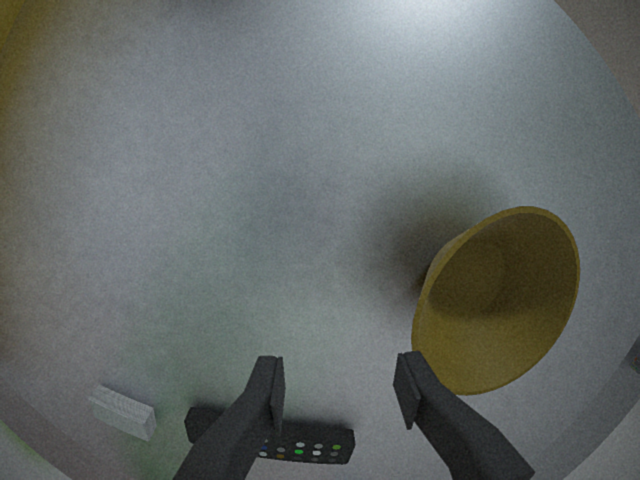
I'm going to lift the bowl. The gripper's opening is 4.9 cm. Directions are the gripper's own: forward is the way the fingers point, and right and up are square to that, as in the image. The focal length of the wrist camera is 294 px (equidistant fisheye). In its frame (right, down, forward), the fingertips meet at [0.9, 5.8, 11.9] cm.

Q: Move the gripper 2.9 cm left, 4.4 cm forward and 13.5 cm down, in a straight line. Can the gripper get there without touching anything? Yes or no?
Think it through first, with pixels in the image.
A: Path of the gripper's tip: [340, 372] to [295, 454]
Height above the table: 7.4 cm to 3.0 cm
Nothing is in the way.
Answer: Yes
